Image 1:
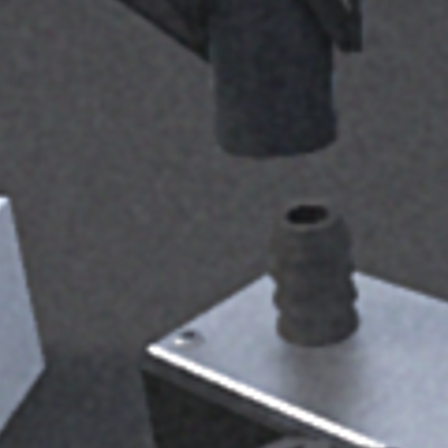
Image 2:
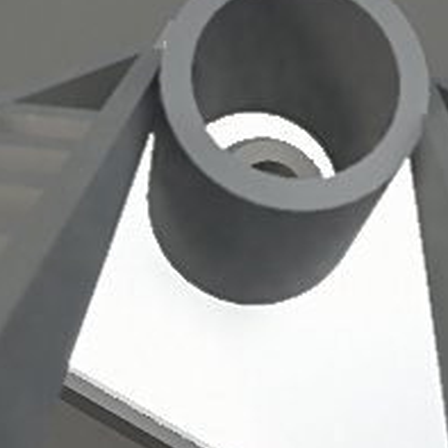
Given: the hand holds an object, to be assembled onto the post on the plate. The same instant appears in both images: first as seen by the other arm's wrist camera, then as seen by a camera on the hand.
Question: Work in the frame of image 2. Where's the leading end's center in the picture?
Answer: [254, 194]
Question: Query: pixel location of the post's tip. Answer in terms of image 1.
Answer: [307, 214]
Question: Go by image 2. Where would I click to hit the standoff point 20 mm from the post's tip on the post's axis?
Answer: [295, 156]
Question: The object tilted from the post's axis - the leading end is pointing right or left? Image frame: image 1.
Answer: left
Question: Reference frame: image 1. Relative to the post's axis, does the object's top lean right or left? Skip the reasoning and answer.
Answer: right
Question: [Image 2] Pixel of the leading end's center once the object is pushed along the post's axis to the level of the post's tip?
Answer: [238, 221]
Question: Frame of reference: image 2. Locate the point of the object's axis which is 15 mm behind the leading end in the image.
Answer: [274, 138]
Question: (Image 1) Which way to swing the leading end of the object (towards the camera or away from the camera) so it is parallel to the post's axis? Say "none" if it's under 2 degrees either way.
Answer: away
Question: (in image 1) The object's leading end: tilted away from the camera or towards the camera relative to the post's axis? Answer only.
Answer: towards
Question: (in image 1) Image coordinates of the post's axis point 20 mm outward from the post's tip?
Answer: [297, 110]
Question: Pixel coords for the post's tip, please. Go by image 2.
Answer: [268, 197]
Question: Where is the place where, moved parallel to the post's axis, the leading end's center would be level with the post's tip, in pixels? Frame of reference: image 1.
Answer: [285, 220]
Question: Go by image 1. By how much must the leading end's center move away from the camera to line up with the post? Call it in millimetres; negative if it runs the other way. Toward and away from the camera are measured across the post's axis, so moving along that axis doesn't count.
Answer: 1.6
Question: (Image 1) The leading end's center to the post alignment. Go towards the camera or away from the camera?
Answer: away
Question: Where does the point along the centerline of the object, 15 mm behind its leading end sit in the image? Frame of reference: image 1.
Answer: [271, 54]
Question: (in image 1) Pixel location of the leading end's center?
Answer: [277, 140]
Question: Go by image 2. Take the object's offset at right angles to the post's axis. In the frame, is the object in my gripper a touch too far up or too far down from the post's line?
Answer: down
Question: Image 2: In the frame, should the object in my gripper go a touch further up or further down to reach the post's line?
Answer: up
